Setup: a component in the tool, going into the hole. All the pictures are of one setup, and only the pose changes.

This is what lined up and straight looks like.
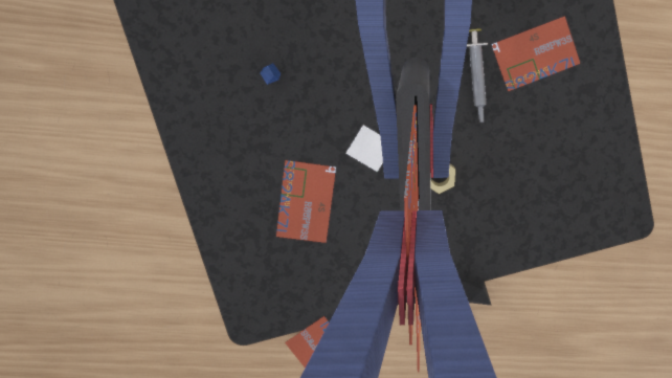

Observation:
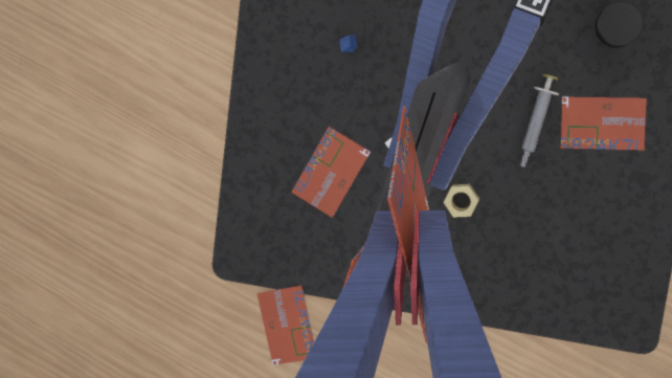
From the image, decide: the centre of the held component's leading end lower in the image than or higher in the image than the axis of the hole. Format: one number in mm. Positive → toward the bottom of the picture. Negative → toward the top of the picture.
5.5
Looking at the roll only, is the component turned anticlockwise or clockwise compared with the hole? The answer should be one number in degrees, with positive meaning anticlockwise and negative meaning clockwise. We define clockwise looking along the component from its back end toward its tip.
29
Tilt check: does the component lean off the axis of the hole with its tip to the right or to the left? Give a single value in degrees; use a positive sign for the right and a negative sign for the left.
-15
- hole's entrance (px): (416, 145)
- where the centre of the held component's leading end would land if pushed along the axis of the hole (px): (421, 156)
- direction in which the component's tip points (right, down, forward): [-0.05, -0.38, 0.92]
